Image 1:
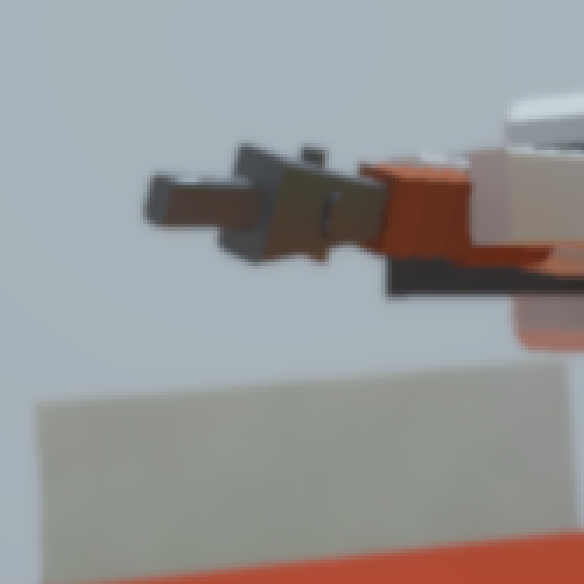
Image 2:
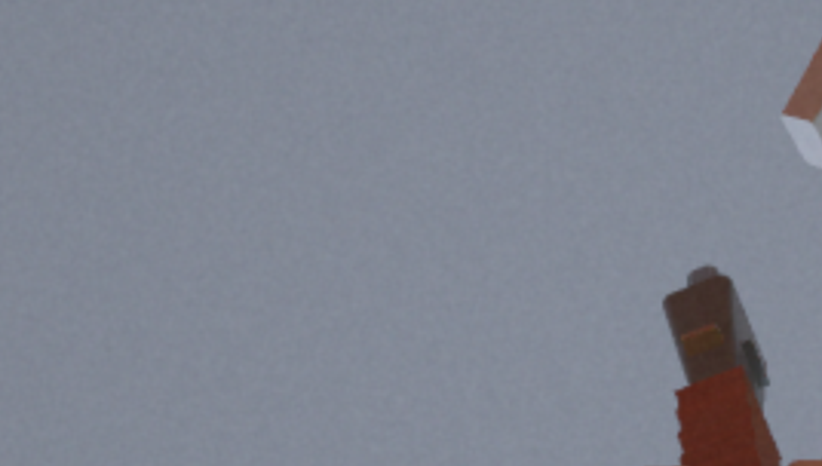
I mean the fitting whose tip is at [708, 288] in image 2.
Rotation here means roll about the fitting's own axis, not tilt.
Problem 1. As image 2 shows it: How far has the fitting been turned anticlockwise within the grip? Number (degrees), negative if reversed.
20
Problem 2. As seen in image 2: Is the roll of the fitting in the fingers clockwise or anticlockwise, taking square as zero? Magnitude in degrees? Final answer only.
Anticlockwise, 20°
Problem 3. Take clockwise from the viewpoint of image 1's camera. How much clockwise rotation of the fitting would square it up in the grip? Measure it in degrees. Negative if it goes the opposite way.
-20
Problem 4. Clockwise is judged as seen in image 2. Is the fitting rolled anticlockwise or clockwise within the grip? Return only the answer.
Anticlockwise
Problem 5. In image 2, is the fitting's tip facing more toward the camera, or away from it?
Away
